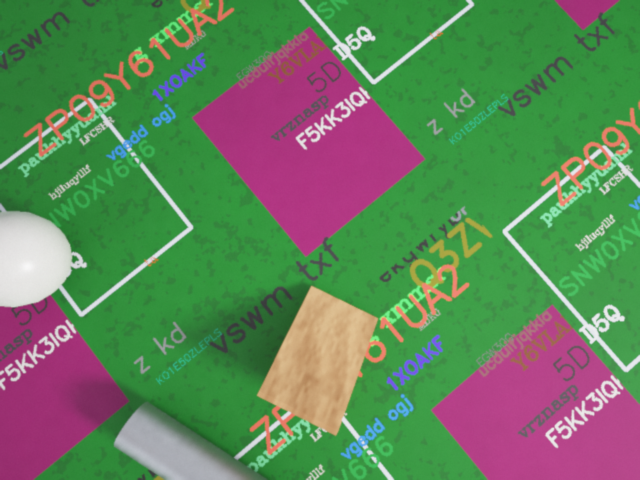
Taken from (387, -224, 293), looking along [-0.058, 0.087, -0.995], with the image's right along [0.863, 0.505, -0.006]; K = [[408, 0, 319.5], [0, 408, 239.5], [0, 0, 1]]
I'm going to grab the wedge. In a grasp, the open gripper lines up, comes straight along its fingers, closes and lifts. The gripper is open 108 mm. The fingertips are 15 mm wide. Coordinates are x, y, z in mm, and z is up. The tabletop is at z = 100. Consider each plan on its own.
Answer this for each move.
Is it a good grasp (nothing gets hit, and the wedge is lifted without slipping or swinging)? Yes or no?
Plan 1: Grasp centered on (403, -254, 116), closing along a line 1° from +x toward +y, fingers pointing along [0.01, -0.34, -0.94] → Yes
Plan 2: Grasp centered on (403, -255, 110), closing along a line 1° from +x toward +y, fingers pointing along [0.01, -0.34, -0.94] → Yes
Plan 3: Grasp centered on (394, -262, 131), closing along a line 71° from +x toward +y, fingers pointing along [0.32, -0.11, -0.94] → No
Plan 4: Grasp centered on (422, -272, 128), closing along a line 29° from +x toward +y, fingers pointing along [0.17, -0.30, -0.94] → No
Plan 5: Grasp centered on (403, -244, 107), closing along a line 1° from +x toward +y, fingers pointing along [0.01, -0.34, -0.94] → Yes
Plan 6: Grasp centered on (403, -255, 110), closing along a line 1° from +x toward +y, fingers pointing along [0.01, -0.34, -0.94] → Yes
